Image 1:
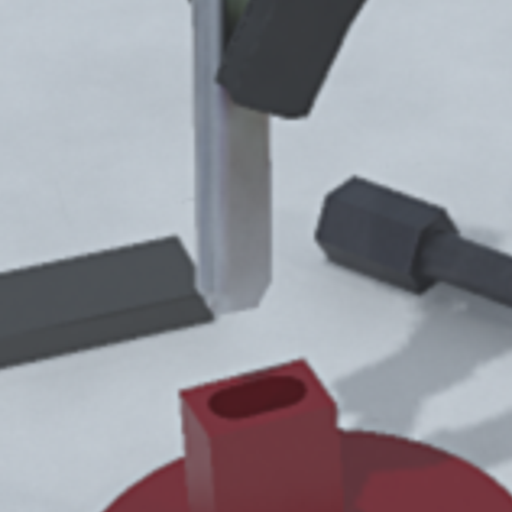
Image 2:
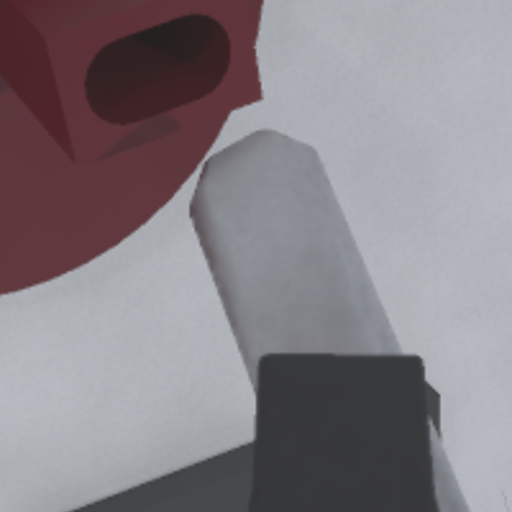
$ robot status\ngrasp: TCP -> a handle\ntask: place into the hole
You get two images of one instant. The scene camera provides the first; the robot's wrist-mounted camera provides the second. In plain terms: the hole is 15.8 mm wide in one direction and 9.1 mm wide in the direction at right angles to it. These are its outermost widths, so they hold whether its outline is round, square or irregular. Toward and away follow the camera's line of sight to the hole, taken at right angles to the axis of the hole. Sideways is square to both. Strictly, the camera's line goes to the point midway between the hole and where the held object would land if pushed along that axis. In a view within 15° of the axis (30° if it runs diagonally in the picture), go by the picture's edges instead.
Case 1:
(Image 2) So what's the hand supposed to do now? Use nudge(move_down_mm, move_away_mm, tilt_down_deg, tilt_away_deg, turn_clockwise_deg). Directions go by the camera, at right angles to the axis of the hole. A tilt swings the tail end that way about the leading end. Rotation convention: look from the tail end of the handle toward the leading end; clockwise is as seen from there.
nudge(-0.2, -3.4, -18, -12, 23)
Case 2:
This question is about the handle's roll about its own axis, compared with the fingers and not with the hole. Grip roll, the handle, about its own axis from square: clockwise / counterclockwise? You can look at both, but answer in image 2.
Counterclockwise
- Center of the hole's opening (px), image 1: (257, 397)
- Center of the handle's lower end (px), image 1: (235, 309)
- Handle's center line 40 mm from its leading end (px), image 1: (231, 47)
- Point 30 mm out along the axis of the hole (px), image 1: (244, 232)
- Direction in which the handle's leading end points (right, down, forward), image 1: [-0.01, 0.97, 0.23]
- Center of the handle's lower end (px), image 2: (241, 154)
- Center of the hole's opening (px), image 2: (159, 70)
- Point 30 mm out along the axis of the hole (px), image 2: (294, 204)
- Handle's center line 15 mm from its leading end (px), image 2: (290, 277)
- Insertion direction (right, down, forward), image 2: [-0.44, -0.59, 0.68]
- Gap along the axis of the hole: 14.9 mm
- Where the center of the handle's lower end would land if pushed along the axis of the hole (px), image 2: (178, 92)
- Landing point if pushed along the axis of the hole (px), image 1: (241, 389)
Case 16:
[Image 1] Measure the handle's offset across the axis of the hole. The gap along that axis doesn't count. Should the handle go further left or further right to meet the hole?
right
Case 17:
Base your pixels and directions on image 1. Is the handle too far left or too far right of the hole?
left
